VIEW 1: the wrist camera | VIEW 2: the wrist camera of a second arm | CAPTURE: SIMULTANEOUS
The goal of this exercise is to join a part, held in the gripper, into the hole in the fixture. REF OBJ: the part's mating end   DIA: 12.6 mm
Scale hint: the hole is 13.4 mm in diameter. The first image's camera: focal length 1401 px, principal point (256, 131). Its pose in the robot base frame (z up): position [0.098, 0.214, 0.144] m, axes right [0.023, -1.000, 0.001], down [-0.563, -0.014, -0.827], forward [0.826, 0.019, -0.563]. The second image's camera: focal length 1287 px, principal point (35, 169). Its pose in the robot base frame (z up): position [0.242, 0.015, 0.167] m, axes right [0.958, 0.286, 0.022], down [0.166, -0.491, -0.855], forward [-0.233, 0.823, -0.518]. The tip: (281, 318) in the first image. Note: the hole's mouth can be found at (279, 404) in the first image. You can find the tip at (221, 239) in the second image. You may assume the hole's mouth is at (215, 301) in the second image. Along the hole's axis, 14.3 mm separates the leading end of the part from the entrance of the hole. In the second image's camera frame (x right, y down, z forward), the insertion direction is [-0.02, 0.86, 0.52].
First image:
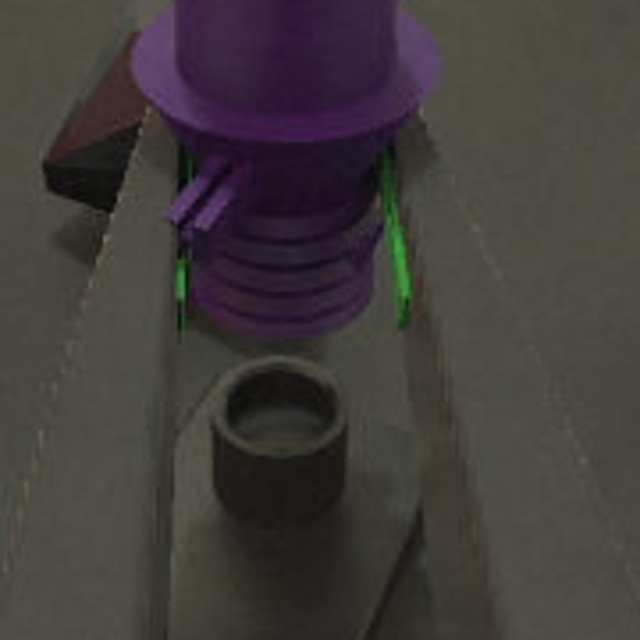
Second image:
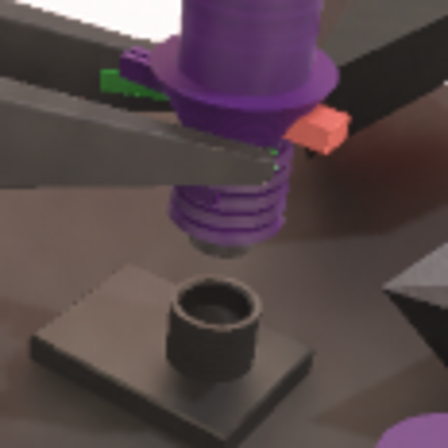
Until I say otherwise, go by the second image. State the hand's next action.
It's lined up and straight, so push it straight in.
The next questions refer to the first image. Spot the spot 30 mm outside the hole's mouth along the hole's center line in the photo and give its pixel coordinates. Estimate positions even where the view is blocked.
(282, 210)
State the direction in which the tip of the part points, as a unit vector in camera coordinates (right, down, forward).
[0.00, 0.83, 0.56]
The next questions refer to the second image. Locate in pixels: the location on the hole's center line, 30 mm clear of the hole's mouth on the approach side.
(231, 166)
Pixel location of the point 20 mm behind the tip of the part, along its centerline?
(233, 145)
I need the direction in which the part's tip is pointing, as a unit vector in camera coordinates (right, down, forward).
[-0.03, 0.85, 0.52]
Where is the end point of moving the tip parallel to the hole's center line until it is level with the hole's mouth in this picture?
(214, 301)
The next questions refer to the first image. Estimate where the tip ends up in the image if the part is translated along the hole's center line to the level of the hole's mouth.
(280, 405)
